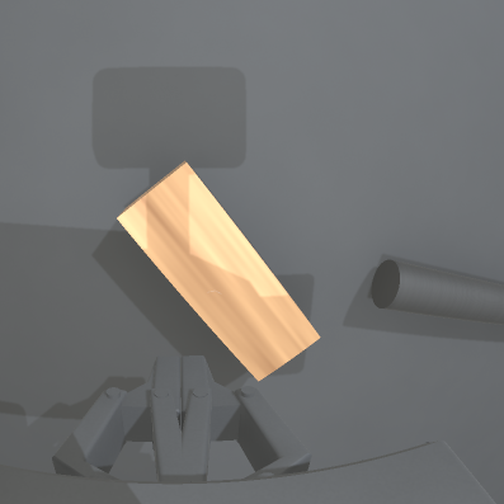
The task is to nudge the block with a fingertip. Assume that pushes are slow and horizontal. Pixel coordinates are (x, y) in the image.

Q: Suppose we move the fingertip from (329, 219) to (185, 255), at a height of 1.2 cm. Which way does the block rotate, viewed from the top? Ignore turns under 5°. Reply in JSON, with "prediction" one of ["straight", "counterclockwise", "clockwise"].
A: {"prediction": "counterclockwise"}
